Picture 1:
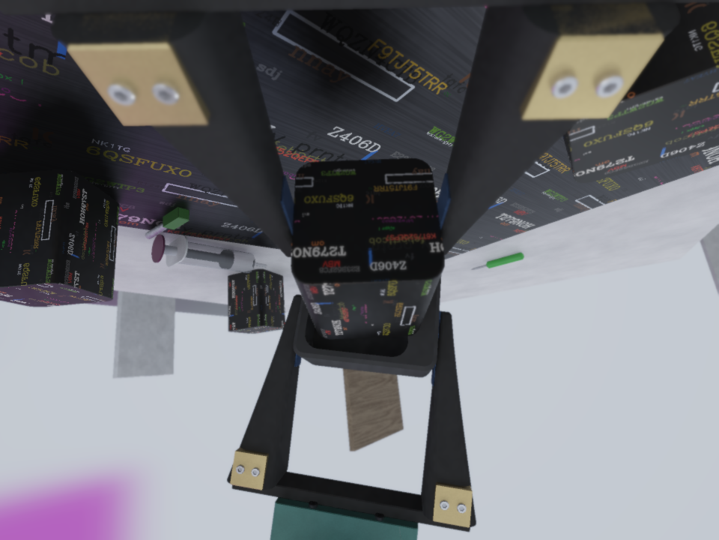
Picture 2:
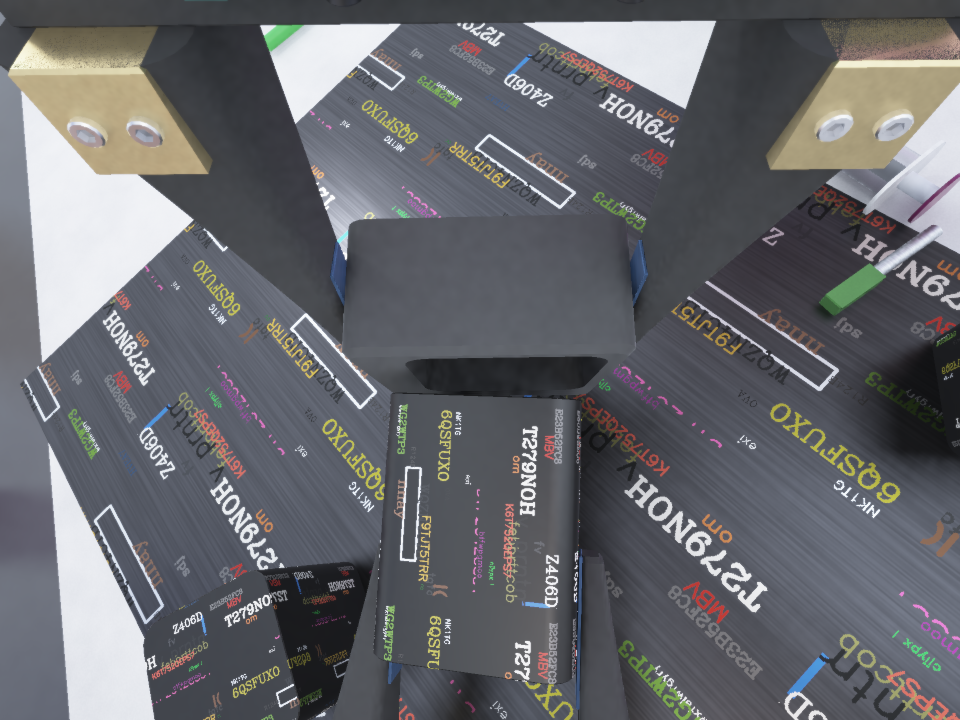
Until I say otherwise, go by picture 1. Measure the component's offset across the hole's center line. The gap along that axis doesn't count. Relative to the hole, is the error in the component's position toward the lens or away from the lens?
Away from the lens
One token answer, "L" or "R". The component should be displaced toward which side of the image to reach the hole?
L
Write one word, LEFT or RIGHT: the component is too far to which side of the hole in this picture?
RIGHT
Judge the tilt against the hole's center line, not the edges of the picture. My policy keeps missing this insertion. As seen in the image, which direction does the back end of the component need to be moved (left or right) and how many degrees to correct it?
Left, 4.7 degrees
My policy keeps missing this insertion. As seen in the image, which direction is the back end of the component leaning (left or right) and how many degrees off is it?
Right, 4.7 degrees
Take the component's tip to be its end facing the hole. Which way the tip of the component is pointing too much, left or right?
It points too much to the left.
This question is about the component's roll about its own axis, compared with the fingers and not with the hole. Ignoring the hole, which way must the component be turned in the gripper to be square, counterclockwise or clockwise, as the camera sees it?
It must be turned clockwise in the gripper.
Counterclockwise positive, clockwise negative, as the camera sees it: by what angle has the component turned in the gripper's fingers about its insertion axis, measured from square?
1.6°
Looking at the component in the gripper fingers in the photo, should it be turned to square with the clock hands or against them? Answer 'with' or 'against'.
with
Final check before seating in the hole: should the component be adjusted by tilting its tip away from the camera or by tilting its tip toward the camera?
It should be adjusted by tilting its tip 3.4° away from the camera.
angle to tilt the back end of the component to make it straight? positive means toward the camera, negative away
+3.4°
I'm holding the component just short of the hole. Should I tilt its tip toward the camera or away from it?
Away from the camera.
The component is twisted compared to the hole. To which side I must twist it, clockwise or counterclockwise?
Clockwise
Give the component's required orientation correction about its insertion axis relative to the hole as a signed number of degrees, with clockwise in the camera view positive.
9.2°
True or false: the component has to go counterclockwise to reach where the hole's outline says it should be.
False.
